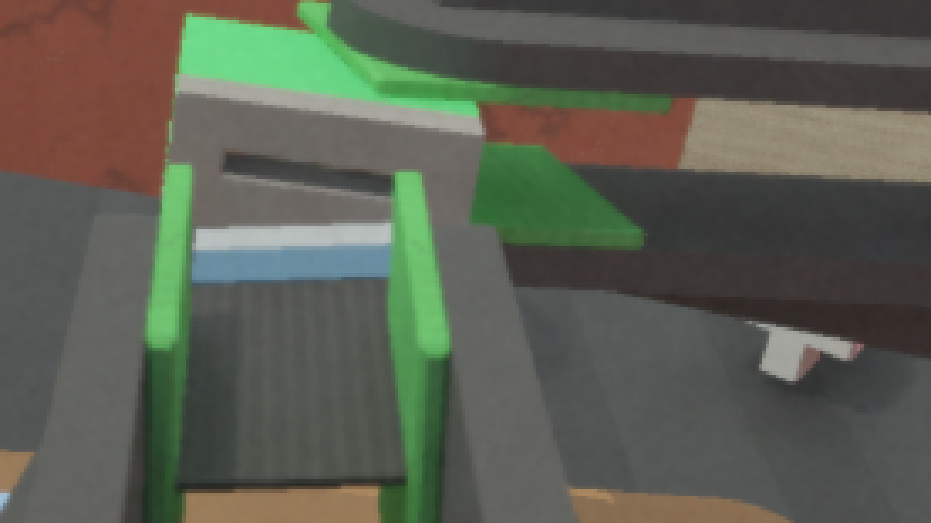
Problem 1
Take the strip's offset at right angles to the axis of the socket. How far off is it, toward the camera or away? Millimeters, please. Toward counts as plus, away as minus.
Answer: +4.4 mm

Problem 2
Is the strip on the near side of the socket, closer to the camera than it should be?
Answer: Yes

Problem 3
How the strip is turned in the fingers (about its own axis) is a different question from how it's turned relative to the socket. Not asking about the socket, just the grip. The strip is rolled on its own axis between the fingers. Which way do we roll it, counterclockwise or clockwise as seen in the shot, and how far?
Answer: Clockwise, 3.7°

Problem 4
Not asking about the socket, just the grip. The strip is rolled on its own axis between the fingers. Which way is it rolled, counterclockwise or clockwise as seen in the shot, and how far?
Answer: Counterclockwise, 3.7°

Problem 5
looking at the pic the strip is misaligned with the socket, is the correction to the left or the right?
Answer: to the right

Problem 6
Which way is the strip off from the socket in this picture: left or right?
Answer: left

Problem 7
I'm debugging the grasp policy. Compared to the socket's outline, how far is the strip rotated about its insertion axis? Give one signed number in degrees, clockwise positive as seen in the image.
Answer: -10.6°

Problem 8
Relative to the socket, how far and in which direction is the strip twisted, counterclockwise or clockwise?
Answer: It's twisted 10.6° counterclockwise.

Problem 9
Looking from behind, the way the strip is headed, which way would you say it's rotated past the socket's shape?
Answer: Counterclockwise.
